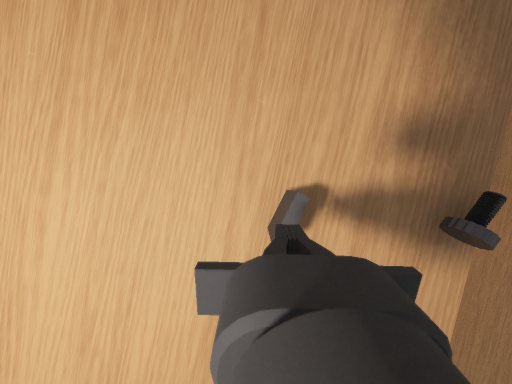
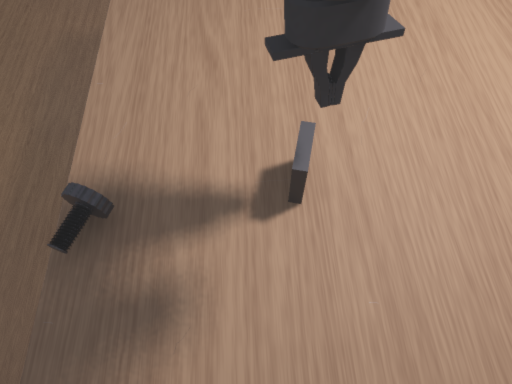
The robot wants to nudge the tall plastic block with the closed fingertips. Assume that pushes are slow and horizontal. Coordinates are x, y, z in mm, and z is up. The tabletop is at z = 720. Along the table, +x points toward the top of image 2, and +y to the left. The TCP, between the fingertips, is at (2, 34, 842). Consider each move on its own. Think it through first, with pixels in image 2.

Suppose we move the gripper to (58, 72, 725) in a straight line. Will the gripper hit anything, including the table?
Path of the gripper's tip: (327, 100) to (274, 135)
Height above the table: 122 mm to 5 mm
After 65 mm, a finger hits the tall plastic block at (301, 120).
Answer: Yes.

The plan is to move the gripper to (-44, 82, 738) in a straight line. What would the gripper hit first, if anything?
Path of the gripper's tip: (327, 100) to (266, 211)
Height above the table: 122 mm to 18 mm
After 66 mm, a finger hits the tall plastic block at (293, 159).
Answer: The tall plastic block

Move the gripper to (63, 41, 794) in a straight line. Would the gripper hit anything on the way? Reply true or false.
Path of the gripper's tip: (327, 100) to (306, 88)
Height above the table: 122 mm to 74 mm
Nothing is in the way.
Answer: false

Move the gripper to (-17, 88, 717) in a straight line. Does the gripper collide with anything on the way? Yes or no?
Path of the gripper's tip: (327, 100) to (260, 196)
Height above the table: 122 mm to -3 mm
After 61 mm, a finger hits the tall plastic block at (296, 144).
Answer: Yes
